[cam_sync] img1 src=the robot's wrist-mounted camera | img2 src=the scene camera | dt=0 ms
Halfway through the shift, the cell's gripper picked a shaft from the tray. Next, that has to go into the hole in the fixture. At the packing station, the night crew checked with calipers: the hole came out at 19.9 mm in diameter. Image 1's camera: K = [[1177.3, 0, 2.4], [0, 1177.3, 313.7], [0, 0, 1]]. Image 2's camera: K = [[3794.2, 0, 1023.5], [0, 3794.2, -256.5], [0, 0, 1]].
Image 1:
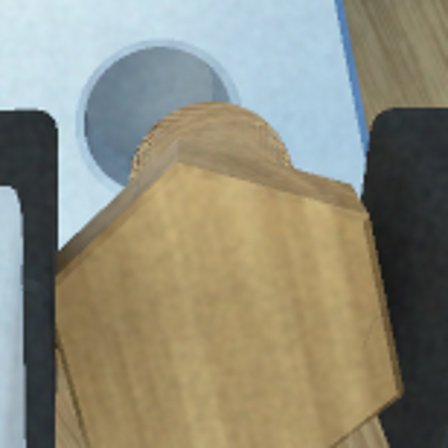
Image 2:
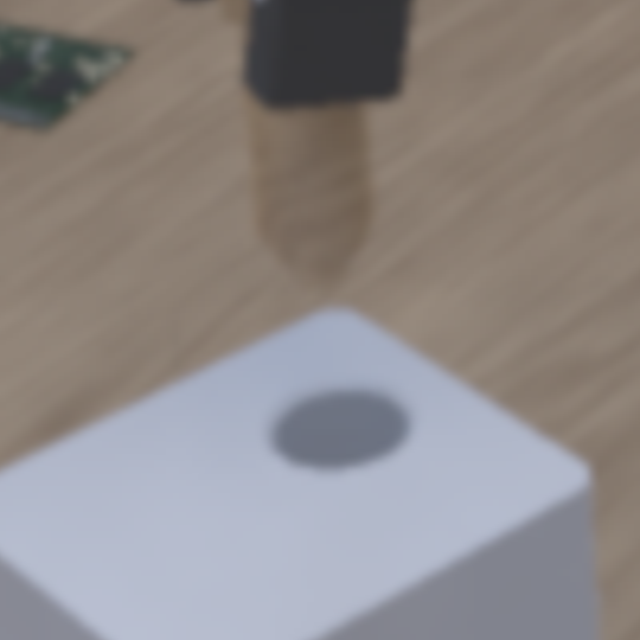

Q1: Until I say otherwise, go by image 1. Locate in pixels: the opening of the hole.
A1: (158, 123)
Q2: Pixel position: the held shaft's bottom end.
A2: (209, 162)
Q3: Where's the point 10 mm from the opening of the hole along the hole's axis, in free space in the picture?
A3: (163, 138)
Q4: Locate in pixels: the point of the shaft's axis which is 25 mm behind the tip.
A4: (212, 216)
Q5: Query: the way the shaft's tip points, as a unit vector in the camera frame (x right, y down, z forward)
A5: [0.15, -0.33, 0.93]
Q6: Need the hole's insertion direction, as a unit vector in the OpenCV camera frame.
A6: [0.06, -0.34, 0.94]
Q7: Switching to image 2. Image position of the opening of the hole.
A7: (340, 423)
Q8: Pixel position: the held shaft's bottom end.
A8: (318, 274)
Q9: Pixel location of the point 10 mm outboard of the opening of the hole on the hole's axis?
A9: (335, 366)
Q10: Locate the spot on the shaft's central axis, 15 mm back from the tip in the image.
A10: (312, 190)
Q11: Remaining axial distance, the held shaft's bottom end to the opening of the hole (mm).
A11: 23.4 mm
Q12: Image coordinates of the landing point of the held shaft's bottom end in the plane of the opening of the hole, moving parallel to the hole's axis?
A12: (330, 408)
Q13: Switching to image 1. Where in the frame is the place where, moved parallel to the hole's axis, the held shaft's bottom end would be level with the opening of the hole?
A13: (190, 124)
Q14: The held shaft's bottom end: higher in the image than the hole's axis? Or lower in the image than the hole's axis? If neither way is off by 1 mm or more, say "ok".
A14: ok
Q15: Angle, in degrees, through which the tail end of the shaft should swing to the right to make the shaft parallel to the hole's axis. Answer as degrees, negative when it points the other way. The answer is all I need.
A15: +5.4
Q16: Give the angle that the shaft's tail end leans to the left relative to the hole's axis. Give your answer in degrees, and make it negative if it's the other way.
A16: +5.4
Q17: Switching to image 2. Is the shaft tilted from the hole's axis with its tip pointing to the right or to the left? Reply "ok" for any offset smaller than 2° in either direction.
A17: ok
